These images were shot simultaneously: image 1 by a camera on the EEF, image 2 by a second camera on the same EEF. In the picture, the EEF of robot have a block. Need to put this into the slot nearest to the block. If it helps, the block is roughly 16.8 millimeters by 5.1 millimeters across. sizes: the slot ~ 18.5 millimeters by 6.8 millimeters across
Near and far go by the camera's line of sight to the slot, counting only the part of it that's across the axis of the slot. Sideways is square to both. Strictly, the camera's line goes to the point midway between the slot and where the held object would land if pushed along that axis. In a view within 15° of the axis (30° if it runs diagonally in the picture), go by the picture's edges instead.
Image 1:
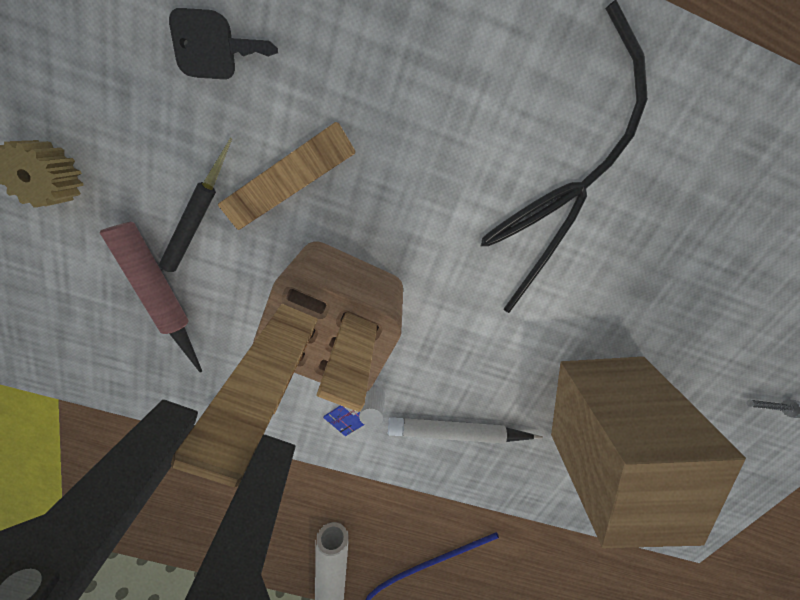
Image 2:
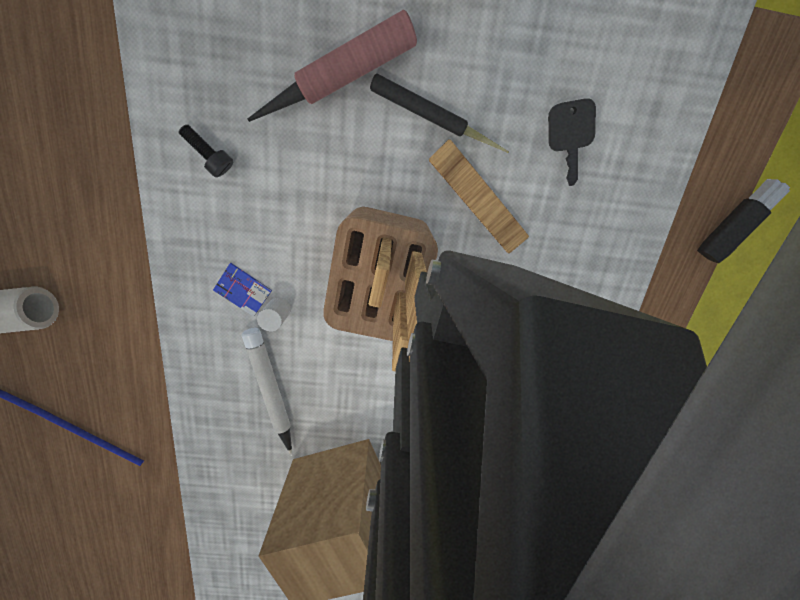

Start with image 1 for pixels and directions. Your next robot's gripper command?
It's lined up and straight, so guide it straight in.
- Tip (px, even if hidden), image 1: (298, 314)
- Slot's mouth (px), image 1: (305, 303)
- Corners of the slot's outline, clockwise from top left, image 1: (288, 289), (326, 305), (321, 316), (284, 301)
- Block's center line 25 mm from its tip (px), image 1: (279, 346)
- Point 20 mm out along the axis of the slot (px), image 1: (292, 325)
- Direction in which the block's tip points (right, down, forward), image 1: [0.03, -0.44, 0.90]
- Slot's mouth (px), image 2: (412, 262)
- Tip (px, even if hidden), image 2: (413, 267)
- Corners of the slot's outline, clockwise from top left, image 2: (410, 244), (423, 247), (414, 280), (402, 277)
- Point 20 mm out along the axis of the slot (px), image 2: (414, 273)
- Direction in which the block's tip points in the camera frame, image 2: [-0.01, -0.35, 0.94]
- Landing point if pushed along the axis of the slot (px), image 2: (412, 262)
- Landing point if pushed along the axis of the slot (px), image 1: (305, 303)
